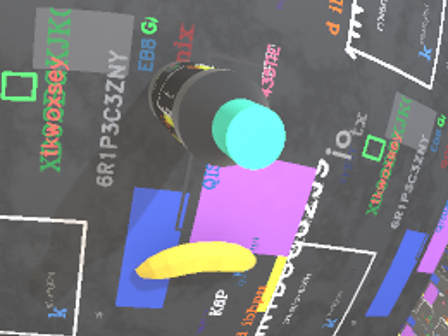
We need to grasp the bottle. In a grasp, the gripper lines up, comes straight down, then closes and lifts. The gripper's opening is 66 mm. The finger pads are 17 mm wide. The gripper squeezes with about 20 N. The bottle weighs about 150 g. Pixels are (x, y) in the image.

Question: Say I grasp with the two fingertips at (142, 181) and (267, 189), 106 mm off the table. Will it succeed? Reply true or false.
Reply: false
